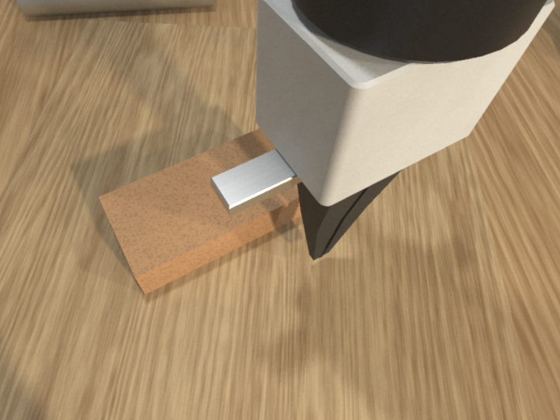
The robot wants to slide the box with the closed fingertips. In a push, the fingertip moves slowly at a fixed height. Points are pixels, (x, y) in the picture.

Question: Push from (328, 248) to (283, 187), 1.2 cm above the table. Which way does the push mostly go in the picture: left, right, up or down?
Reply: up

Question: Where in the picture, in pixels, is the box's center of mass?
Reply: (207, 205)

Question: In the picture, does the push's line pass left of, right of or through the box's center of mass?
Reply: Right of it

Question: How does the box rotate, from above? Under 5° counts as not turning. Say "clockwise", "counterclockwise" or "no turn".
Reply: counterclockwise
